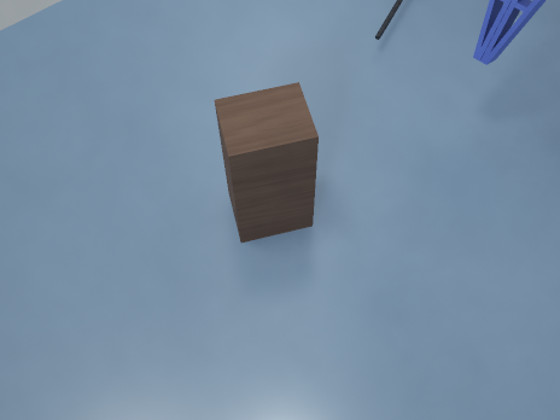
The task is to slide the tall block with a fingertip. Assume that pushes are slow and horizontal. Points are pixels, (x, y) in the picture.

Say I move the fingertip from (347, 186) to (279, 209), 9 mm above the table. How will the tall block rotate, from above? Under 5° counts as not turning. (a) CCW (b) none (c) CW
c
